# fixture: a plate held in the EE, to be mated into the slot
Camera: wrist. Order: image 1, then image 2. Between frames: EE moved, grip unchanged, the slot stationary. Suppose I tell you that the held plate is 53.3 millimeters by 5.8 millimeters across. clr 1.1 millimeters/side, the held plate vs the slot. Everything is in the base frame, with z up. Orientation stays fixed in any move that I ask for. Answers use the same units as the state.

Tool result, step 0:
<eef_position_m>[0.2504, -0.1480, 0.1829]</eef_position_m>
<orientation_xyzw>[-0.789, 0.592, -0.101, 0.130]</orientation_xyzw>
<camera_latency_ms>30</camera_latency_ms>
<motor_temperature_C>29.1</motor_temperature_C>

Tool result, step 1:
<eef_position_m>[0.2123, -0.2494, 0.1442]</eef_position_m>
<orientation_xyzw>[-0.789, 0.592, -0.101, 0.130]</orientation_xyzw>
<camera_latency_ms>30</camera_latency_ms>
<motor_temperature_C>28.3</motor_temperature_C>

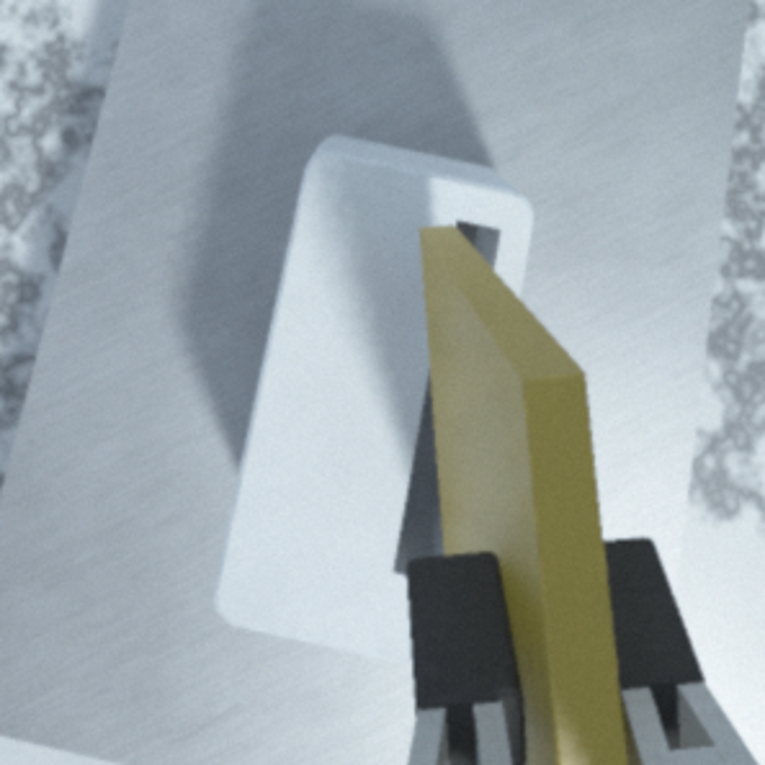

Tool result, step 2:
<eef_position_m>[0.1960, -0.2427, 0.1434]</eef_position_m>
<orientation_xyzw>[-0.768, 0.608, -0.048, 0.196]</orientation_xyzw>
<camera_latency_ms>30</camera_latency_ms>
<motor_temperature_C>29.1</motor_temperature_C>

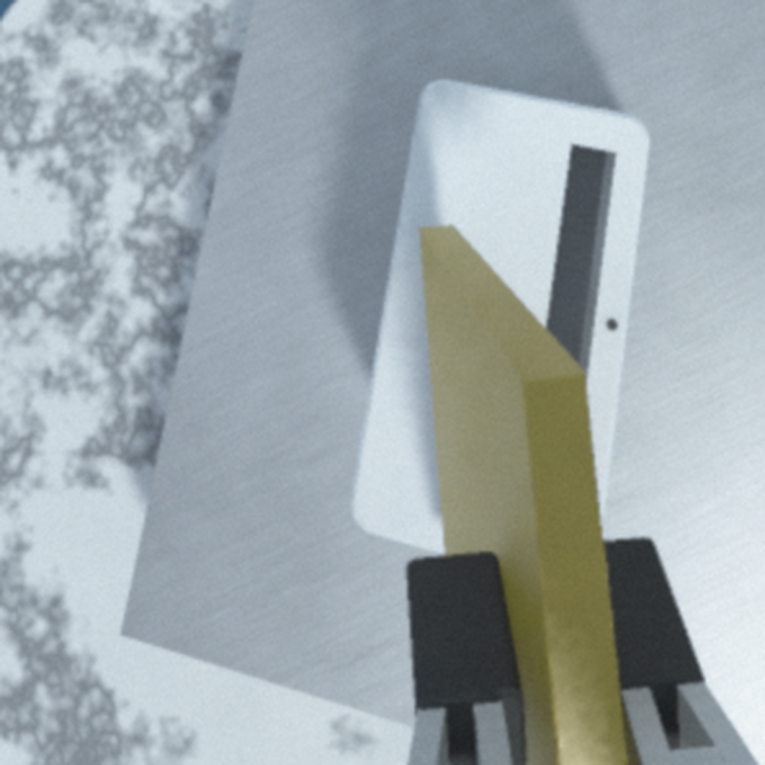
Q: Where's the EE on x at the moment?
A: 0.1960

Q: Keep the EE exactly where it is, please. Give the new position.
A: [0.1960, -0.2427, 0.1434]
